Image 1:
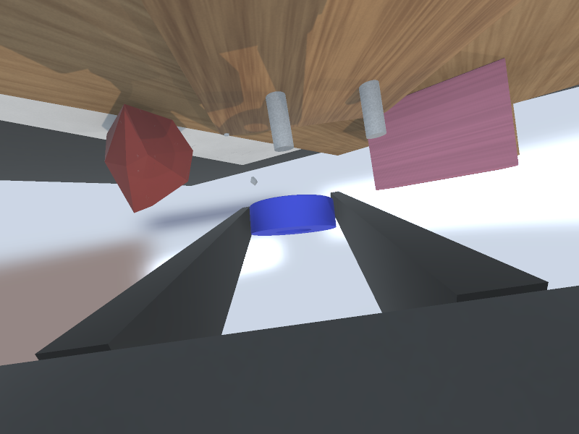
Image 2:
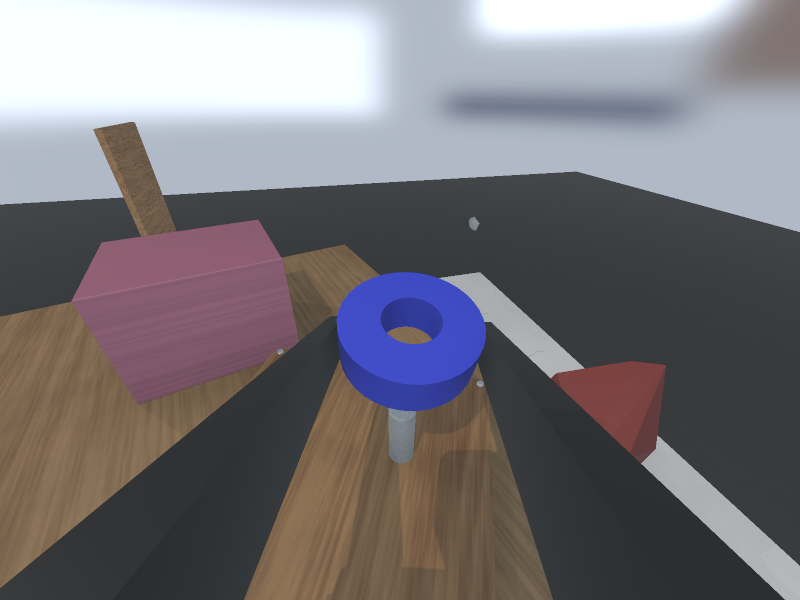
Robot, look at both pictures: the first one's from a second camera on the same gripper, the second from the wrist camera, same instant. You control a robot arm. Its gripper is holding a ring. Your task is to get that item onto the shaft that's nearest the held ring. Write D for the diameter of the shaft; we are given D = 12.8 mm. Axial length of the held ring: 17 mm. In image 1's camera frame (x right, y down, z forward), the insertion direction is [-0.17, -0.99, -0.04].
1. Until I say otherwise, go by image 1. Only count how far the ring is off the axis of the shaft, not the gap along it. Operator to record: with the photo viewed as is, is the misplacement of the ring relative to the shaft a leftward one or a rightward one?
Leftward

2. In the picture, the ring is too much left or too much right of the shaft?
Too much left

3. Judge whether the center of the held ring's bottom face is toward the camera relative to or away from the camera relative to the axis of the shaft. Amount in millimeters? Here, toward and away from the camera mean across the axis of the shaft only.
Away, 1.4 mm

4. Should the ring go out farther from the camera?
No

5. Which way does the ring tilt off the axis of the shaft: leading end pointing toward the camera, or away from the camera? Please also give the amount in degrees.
Away, 11°

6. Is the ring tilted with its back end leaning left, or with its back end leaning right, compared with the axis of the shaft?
Left

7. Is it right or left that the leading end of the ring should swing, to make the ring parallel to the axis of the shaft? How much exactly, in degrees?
Left, 4°
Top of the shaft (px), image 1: (284, 148)
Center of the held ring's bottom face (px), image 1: (291, 204)
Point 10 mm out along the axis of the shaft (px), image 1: (286, 164)
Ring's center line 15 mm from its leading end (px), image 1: (293, 227)
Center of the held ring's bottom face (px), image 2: (407, 348)
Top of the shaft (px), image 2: (402, 409)
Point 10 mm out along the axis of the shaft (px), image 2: (402, 394)
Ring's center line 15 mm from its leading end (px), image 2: (411, 323)
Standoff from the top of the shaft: 36.5 mm
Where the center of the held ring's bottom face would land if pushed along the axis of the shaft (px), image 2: (405, 407)
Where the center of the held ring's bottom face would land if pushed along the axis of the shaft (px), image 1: (282, 149)
